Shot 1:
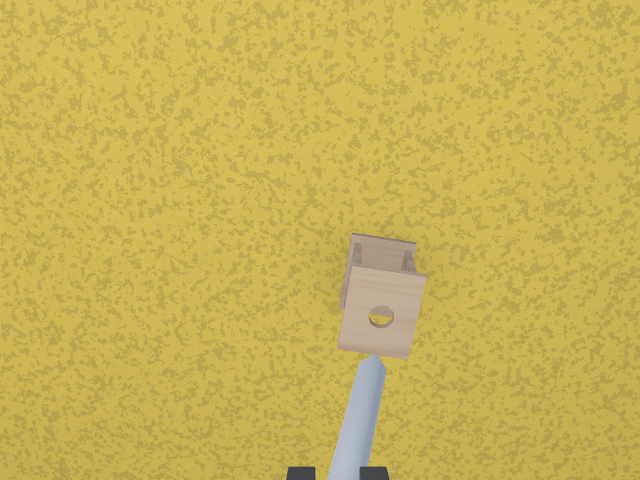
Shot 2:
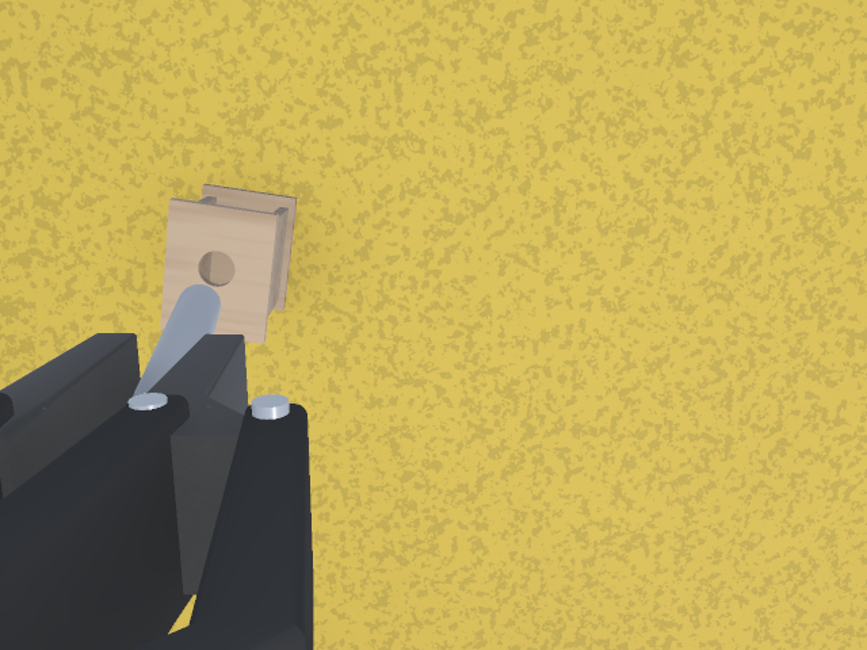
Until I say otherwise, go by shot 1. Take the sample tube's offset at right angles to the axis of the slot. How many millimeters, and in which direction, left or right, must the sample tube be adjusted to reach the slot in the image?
4.1 mm, right

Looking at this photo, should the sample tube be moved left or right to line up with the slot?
It should be moved right.

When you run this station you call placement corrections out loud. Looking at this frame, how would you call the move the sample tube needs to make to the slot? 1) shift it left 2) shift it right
2

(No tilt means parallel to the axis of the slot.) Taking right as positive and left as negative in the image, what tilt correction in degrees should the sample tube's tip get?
-9°

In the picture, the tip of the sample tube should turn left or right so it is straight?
left
